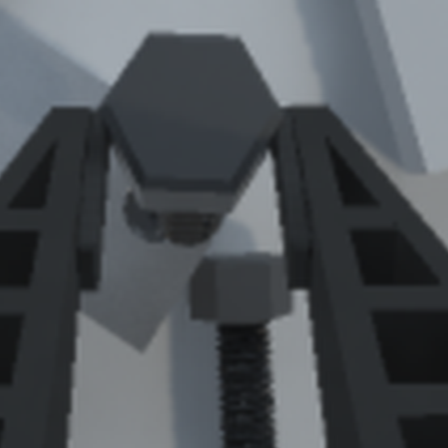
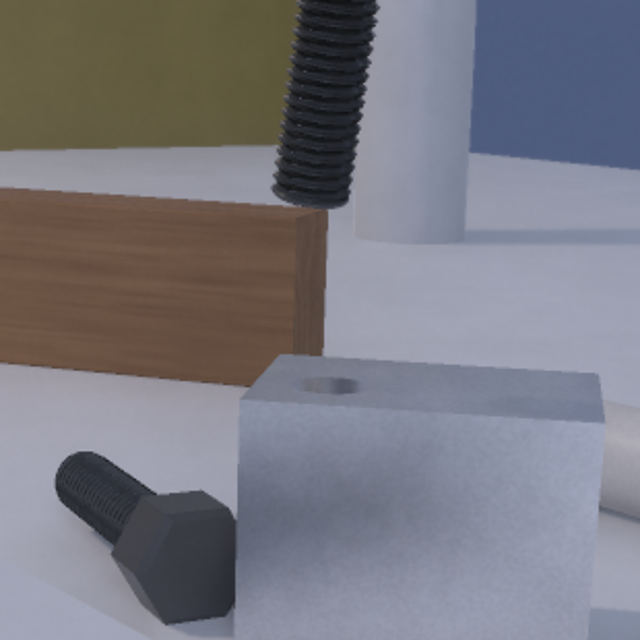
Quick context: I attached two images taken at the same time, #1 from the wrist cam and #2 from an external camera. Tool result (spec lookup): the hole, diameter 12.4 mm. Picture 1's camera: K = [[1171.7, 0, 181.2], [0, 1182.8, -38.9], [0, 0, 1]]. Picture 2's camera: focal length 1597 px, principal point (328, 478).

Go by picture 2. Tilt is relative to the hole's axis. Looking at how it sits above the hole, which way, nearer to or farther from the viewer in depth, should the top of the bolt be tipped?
Away from the viewer
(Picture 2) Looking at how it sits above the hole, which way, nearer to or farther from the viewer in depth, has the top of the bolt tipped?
Toward the viewer
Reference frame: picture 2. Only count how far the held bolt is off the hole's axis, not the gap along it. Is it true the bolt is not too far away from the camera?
Yes
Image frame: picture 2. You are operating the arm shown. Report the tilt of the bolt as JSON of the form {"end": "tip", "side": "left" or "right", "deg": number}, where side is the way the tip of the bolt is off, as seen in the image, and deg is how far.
{"end": "tip", "side": "left", "deg": 6}
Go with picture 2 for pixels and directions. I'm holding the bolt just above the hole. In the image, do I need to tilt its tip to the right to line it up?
Yes
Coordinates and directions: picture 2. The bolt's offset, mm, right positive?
-4 mm
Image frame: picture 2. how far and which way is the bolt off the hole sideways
4 mm left
